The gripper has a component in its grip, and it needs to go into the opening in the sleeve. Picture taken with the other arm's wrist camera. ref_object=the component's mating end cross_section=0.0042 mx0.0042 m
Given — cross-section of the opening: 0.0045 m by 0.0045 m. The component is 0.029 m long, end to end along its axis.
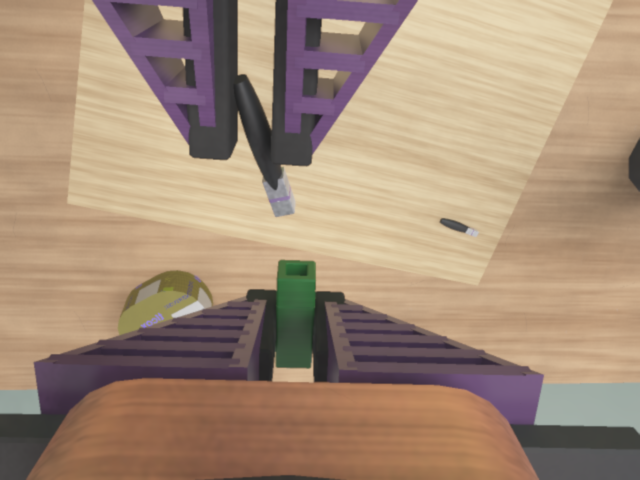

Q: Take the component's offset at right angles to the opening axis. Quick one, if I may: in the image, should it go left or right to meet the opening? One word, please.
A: right
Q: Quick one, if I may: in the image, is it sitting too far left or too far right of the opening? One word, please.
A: left
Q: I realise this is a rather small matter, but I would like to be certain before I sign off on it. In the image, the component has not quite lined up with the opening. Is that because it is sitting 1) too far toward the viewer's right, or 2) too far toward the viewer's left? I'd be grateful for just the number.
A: 2
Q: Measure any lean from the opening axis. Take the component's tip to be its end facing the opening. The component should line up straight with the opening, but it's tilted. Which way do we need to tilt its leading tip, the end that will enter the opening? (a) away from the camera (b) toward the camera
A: b
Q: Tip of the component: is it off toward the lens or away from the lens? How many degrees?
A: Away from the lens, 10.2°
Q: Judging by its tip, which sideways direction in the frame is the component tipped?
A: Right
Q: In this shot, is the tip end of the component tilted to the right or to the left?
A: It's tilted to the right.
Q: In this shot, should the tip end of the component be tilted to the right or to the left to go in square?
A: It should be tilted to the left.
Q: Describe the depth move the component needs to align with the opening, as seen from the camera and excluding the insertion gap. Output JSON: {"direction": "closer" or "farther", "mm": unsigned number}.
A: {"direction": "closer", "mm": 2.7}
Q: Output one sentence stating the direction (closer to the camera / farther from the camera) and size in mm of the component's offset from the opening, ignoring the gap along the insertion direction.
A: The component is 2.7 mm farther from the camera.
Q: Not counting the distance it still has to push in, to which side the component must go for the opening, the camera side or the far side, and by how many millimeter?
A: To the camera side, 2.7 mm.
